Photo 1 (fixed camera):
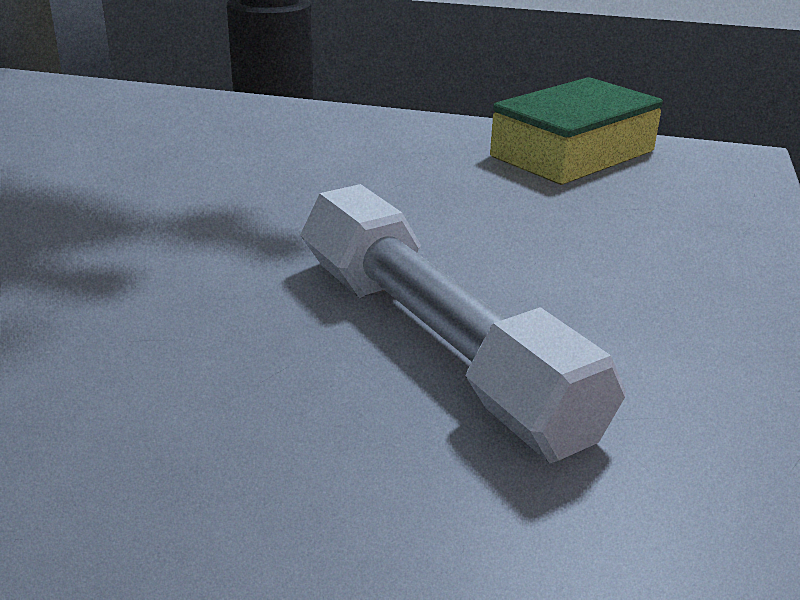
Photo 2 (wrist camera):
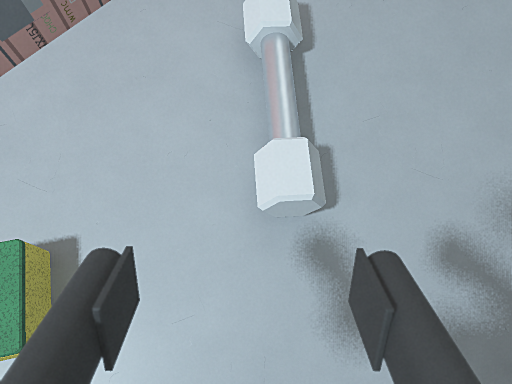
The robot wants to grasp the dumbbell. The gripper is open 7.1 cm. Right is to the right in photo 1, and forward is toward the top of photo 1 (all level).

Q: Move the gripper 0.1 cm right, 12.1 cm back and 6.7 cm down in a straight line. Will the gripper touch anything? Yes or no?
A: No
